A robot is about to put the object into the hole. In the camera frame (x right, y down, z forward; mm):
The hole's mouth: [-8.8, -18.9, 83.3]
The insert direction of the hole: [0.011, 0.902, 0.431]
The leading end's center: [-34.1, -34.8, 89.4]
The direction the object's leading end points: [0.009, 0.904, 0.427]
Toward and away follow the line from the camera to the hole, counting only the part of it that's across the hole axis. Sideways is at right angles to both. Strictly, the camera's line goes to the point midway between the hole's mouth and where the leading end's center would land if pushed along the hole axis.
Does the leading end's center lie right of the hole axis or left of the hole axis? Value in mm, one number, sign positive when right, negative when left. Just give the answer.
-21.5
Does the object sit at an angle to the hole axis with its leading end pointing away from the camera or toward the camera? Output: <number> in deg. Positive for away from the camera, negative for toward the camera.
0
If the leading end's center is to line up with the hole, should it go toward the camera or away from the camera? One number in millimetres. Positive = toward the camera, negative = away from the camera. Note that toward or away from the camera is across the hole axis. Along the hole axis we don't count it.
18.0
